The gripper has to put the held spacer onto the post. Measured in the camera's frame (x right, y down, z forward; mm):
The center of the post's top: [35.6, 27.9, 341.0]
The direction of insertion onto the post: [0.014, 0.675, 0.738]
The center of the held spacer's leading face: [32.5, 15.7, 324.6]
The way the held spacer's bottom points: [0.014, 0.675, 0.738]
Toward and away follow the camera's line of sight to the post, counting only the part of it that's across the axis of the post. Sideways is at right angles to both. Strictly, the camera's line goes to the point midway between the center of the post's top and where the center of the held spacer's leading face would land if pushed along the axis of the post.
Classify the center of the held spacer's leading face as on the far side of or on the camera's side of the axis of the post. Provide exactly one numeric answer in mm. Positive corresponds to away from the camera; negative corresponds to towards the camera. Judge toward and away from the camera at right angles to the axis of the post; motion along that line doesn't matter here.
-2.4
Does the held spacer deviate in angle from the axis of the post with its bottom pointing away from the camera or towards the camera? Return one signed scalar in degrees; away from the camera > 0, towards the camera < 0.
0
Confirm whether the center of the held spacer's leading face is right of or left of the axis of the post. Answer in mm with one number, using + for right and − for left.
-2.5
